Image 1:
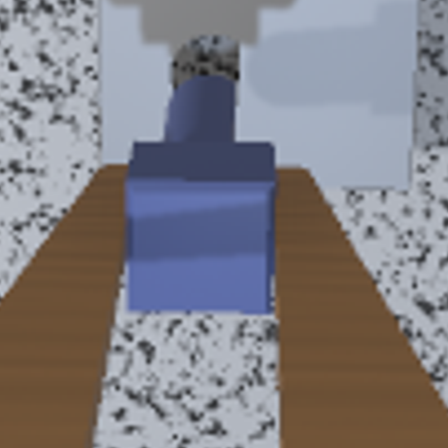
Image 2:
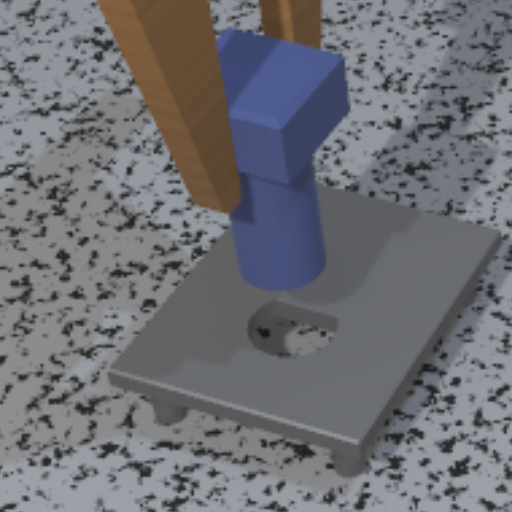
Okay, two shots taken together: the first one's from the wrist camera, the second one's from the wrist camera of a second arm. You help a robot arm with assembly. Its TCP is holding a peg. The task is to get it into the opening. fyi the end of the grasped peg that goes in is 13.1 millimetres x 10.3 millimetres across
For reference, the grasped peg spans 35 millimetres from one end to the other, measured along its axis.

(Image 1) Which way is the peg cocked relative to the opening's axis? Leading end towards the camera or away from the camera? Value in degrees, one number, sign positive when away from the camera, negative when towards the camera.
0
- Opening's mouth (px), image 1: (212, 74)
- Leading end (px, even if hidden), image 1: (210, 112)
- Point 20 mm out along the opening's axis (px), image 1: (208, 136)
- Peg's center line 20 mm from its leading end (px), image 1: (204, 184)
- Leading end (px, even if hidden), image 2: (283, 264)
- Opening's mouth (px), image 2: (292, 325)
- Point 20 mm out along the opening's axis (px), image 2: (277, 227)
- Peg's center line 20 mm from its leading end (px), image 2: (266, 159)
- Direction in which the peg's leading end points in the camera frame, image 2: [-0.04, 0.71, 0.70]
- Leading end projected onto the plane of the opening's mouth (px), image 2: (293, 325)
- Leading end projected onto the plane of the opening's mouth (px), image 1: (212, 74)
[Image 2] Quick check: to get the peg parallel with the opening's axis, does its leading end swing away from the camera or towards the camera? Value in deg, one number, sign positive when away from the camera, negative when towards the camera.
0
